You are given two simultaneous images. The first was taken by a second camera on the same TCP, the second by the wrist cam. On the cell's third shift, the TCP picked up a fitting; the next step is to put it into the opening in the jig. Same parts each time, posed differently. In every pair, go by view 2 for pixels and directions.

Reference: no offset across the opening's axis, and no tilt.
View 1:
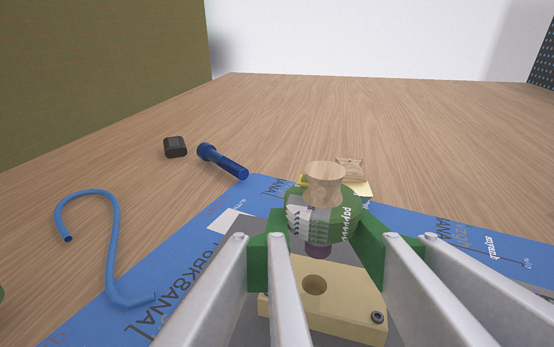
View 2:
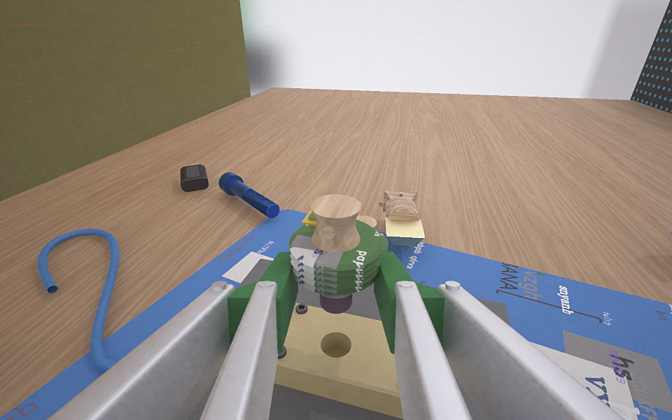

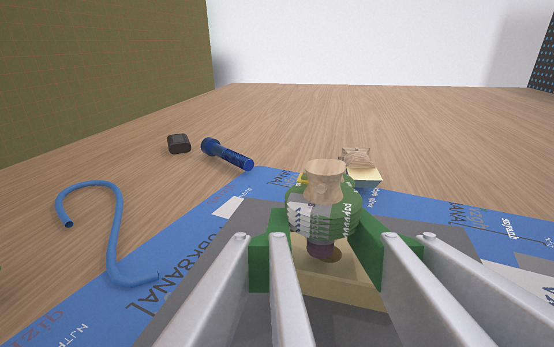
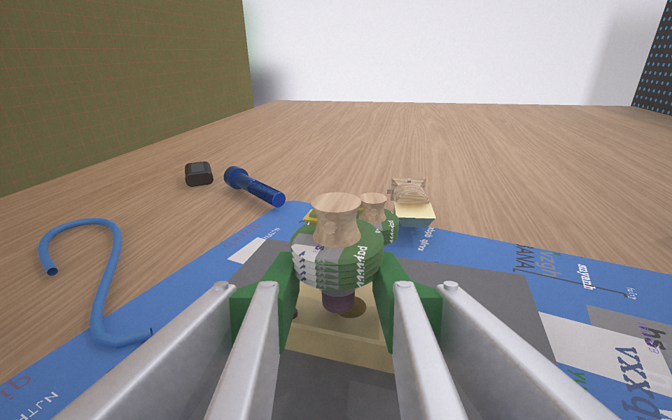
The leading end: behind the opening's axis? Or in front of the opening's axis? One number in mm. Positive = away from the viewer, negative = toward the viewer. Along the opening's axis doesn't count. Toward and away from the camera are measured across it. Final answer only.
-2.9

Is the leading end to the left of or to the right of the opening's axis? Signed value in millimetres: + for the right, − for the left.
-5.3
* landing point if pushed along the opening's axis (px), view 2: (338, 310)
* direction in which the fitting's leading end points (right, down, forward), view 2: [0.02, 0.91, 0.42]

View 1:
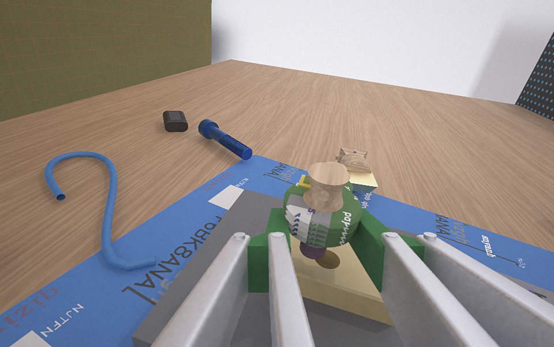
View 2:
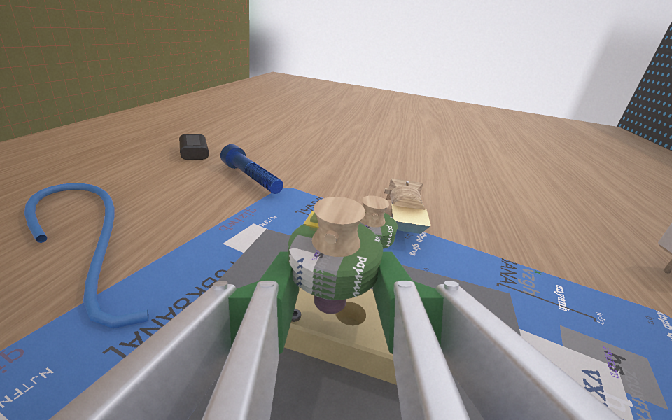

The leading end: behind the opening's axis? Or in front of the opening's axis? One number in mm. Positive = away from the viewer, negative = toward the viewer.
-6.1

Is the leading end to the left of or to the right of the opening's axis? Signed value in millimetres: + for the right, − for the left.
-10.5
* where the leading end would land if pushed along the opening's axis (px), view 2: (327, 318)
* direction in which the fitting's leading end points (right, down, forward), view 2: [-0.08, 0.85, 0.53]

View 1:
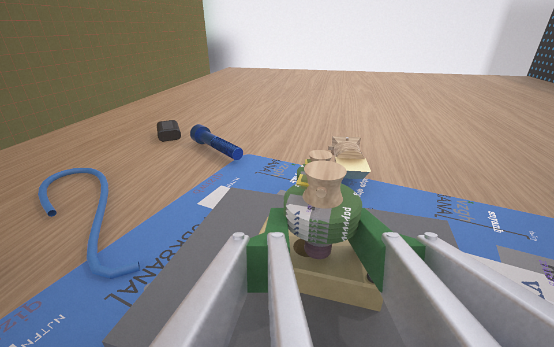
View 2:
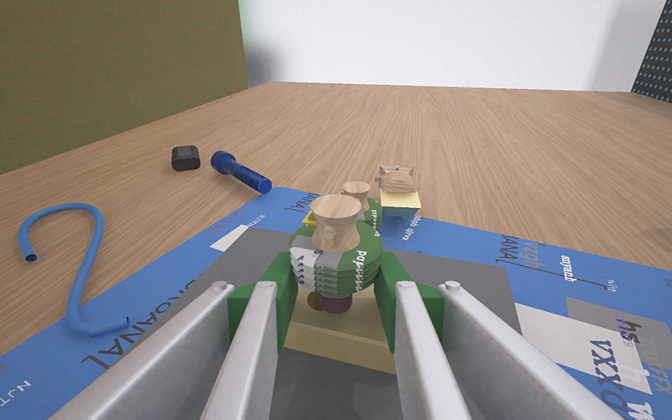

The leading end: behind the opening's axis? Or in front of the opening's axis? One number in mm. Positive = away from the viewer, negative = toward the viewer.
-2.6

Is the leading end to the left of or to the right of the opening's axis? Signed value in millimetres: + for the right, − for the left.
+5.6
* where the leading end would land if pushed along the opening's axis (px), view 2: (335, 302)
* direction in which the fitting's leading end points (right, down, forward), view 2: [0.00, 0.88, 0.48]
